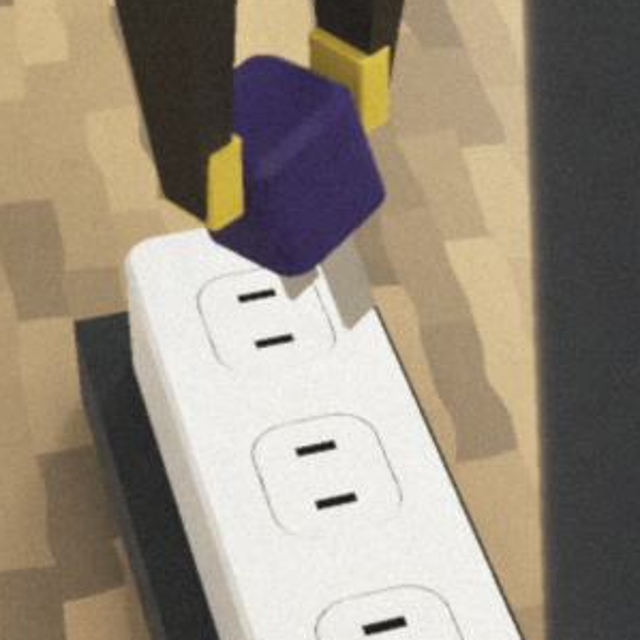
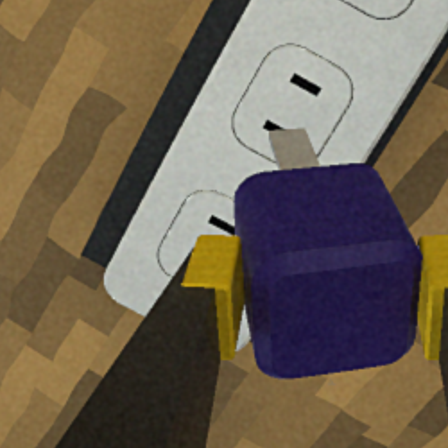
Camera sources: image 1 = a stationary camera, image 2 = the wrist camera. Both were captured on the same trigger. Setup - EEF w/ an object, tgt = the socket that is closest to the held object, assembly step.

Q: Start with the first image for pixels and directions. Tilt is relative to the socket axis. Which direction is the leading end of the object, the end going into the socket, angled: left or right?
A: right

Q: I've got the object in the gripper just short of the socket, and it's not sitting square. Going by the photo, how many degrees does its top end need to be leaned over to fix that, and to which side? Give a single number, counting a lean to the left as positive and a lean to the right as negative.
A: -14.8°
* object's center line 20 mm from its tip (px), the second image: (308, 228)
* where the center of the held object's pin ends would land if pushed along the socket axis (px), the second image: (296, 95)

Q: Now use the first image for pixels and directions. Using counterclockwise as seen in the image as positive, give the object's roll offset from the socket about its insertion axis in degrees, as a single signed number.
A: 29.9

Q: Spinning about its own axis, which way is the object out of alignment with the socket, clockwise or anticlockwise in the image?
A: It's out anticlockwise.
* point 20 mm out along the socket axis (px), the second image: (287, 138)

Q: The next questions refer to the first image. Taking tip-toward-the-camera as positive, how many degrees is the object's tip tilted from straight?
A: -2.8 degrees

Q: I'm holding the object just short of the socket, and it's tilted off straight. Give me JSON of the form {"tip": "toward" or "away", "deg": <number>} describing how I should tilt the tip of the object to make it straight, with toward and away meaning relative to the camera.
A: {"tip": "toward", "deg": 2.8}
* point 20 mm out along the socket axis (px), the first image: (324, 389)
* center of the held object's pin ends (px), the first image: (332, 302)

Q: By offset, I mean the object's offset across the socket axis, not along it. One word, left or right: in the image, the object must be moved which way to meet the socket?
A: left

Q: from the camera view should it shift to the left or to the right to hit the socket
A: to the left
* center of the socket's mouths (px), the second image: (291, 108)
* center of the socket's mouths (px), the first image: (326, 474)
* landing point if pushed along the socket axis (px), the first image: (334, 486)

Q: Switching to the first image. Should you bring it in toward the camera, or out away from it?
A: Out away from it

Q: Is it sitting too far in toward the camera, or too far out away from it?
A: Too far in toward the camera
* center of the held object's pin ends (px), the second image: (286, 164)

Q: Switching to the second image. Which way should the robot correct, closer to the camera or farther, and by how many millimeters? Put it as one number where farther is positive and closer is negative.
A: +3 mm

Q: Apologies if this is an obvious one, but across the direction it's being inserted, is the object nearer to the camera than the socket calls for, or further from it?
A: nearer

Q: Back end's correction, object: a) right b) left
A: b

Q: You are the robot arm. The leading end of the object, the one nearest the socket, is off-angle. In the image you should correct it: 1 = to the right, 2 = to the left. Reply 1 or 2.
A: 1

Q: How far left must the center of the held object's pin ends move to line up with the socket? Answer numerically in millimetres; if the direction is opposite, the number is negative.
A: 1
